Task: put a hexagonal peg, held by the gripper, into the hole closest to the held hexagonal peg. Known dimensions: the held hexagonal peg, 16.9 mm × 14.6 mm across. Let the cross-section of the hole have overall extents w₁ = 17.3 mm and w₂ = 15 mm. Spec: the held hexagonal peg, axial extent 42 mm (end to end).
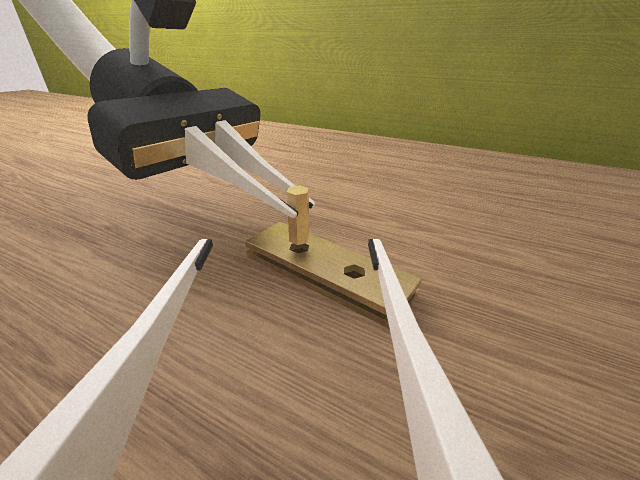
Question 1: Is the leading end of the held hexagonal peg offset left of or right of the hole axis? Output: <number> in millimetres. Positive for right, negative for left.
0.1
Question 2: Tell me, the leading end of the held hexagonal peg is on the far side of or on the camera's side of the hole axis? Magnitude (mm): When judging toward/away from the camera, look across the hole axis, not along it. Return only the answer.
0.1 mm to the camera's side
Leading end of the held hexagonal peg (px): (299, 239)
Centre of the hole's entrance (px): (299, 247)
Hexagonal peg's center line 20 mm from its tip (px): (298, 217)
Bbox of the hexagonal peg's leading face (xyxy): [289, 234, 309, 244]
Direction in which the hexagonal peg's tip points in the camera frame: [-0.01, 0.85, 0.53]
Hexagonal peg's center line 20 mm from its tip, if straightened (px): (298, 216)
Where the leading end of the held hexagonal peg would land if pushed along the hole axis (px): (299, 247)
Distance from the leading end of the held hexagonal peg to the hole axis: 0.1 mm
